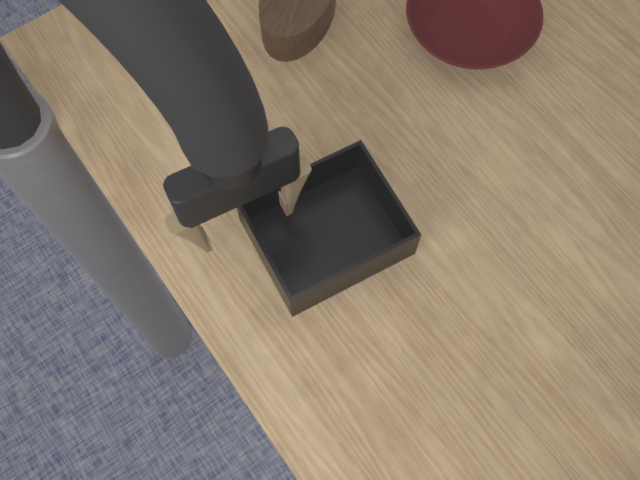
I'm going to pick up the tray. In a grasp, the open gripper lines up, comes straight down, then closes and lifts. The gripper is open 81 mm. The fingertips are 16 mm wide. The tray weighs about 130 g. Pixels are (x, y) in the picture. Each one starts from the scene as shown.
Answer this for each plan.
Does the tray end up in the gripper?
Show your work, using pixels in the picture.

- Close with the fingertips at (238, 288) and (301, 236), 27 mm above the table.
Way in: clear.
The fingers overlap it by 24 mm from their tips.
Width at the pads: 7 mm
Once gripped, the pads press on it head-on.
Weight: about 130 g
Center of mass: (326, 230), 70 mm horizontally from the middle of where it's gripped
The pads can hold that.
Answer: Yes

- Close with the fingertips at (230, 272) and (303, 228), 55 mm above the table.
Way in: clear.
Between the pads: nothing. They close 4 mm short of it.
Answer: No

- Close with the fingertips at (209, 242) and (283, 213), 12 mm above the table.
Way in: clear.
The fingers overlap it by 39 mm from their tips.
Width at the pads: 5 mm
Once gripped, the pads press on it head-on.
Weight: about 130 g
Center of mass: (326, 230), 82 mm horizontally from the middle of where it's gripped
The pads can hold that.
Answer: Yes
